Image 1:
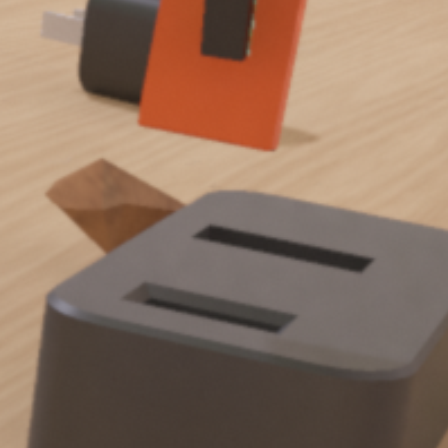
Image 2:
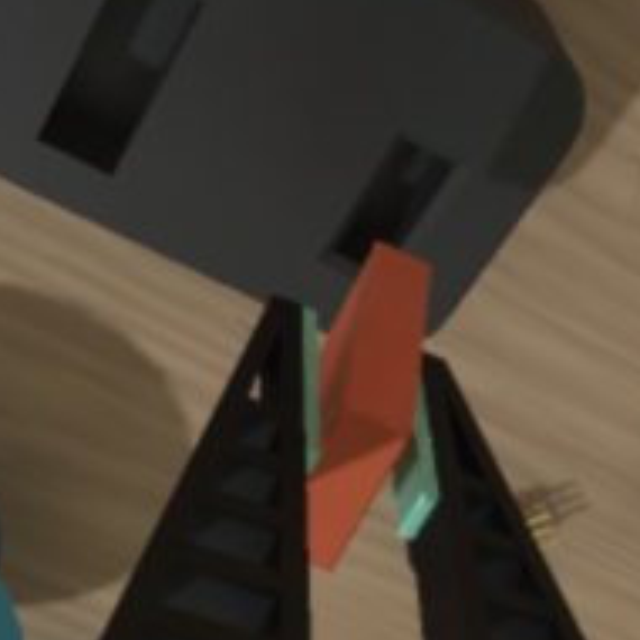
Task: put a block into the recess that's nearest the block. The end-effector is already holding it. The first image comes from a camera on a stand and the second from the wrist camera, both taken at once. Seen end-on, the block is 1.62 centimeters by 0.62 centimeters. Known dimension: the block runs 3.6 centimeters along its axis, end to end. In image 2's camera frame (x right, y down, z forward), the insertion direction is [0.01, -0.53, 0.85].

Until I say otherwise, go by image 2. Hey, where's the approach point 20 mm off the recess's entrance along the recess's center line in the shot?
[407, 297]
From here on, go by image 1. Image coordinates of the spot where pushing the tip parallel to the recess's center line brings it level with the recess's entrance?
[184, 296]
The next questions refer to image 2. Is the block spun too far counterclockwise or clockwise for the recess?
Counterclockwise
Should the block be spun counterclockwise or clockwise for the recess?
Clockwise
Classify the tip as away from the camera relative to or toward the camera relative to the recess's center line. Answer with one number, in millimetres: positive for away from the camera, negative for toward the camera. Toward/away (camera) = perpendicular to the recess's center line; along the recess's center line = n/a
1.8
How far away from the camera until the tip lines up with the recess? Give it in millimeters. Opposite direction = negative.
-1.8
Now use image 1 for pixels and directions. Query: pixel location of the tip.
[207, 139]
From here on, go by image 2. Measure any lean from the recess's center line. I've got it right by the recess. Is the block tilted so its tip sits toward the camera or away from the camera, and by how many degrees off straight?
Tip away from the camera, 6°
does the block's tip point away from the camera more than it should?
yes
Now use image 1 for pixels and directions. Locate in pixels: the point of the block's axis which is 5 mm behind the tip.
[215, 97]
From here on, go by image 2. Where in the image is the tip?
[371, 314]
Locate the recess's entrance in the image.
[393, 214]
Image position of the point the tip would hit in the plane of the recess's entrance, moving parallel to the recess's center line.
[362, 232]
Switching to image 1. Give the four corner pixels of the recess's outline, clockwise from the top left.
[134, 299], [152, 286], [285, 315], [271, 329]
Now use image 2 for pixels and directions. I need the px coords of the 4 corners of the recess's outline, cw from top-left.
[406, 143], [457, 170], [381, 282], [332, 257]
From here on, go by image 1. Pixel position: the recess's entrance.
[210, 307]
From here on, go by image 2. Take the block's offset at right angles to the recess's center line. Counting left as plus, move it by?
-4.0 mm
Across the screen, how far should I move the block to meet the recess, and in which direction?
4.0 mm to the right
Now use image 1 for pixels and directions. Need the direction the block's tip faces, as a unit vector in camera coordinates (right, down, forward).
[-0.19, 0.98, 0.10]
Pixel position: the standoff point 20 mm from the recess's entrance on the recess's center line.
[234, 144]
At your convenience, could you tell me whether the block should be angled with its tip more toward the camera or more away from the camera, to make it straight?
Away
